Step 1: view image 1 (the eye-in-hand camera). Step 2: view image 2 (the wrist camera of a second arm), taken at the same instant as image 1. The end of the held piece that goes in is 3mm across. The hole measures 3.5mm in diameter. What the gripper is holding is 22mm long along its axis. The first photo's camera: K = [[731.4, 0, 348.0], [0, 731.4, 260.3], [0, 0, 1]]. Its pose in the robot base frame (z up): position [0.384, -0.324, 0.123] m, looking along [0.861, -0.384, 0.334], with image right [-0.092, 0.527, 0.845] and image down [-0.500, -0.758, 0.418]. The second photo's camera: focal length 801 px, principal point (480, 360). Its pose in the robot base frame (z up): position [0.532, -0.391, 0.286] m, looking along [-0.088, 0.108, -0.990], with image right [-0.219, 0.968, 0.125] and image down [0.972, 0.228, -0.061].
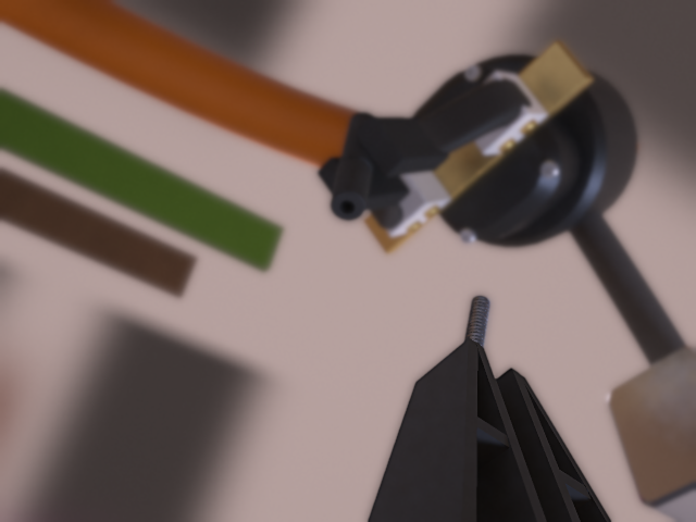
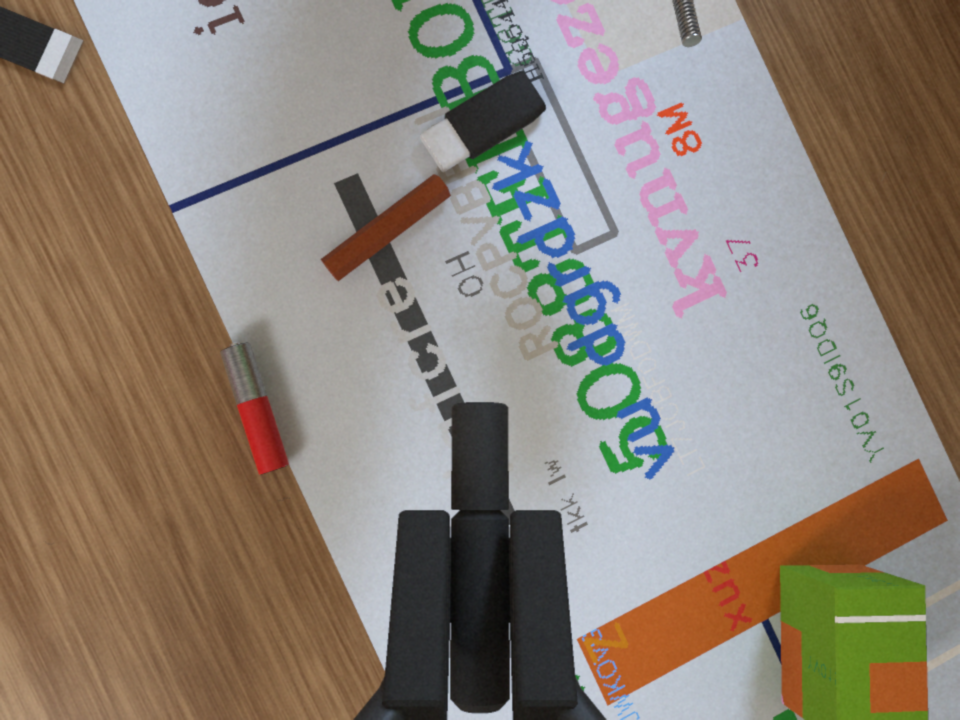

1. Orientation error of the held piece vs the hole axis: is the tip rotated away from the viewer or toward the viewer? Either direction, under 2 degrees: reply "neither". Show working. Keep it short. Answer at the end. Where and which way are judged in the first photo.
If it were straight, the held piece would be seen about 40° from end-on
It's seen about 43° from end-on
Its back end leans 43 - 40 = 3° away from the viewer, so its tip points toward the viewer
Answer: toward
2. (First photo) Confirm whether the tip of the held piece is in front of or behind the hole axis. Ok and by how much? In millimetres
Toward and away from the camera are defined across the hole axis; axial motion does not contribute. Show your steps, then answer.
The first photo: tip at (481, 301), hole at (347, 207)
The second photo: tip at (692, 41), hole at (480, 404)
Let g be the gap along the axis, d the offset away from the first photo's camera, and s the offset to the right in the first photo
s ≈ 24.5 mm
In the first photo it looks 9.4 mm out along the axis: 0.55 g + 0.83 d - 0.12 s = 9.4
In the second photo it looks 53.0 mm out along the axis: 0.99 g + 0.07 d + 0.09 s = 53.0
Solving: g = 52.7 mm, d = -20.1 mm
Answer: in front, 20.1 mm
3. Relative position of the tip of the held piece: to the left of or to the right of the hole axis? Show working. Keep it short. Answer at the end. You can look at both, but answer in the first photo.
Tip at (481, 301), hole at (347, 207)
Gap along the axis ≈ 52.5 mm
Pushed straight in, it lands at (471, 132)
Its miss has a component of 116.9 px to the right
Scale that way ≈ 4.78 px/mm
Offset = 116.9 / 4.78 = 24.5 mm
Answer: right
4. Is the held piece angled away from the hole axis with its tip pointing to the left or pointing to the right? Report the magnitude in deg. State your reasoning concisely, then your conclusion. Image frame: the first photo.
Tip at (481, 301)
10 mm back along its center line: (472, 352)
If it were straight, that would be at (483, 350)
The difference has a component of 10.6 px to the left
At about 7.6 px/mm, that's 10.6 / 7.6 = 1.4 mm
Its back end leans asin(1.4 / 10) = 8° that way, so its tip points to the right
Answer: right, 8 degrees
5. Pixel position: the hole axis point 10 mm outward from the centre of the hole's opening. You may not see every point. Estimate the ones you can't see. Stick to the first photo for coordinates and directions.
(342, 233)
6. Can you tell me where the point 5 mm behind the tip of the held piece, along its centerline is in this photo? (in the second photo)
(685, 12)
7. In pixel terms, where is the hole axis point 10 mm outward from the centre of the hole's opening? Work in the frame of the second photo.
(480, 336)
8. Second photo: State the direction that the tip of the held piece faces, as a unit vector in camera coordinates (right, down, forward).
[0.14, 0.96, -0.23]
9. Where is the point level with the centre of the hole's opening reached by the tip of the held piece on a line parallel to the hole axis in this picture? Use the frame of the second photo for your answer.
(709, 399)
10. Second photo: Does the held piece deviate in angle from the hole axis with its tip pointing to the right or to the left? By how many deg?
right, 9 degrees
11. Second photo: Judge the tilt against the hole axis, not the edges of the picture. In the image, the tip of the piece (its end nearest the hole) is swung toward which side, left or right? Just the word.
right
